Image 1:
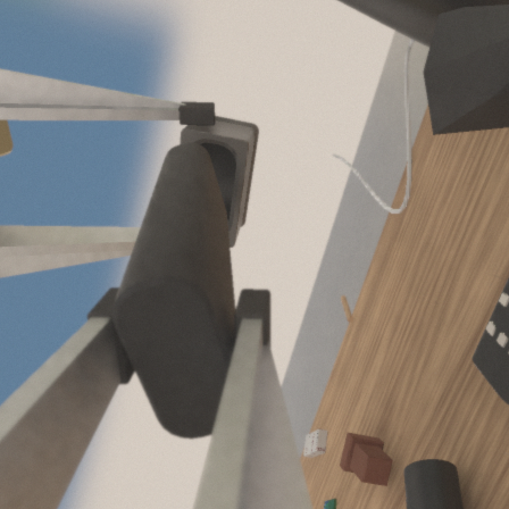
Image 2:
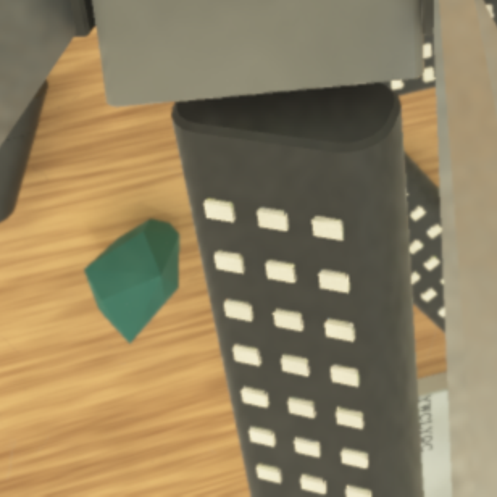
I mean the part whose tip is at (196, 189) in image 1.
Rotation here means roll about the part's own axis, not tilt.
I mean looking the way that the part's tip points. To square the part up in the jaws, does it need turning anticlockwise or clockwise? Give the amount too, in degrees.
Clockwise, 13°

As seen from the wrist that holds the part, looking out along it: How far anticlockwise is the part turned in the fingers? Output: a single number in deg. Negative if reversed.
13

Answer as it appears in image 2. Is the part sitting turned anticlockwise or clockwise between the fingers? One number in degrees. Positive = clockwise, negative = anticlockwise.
13

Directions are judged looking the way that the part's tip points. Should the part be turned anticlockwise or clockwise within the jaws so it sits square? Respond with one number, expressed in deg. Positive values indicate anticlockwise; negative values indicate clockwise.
-13
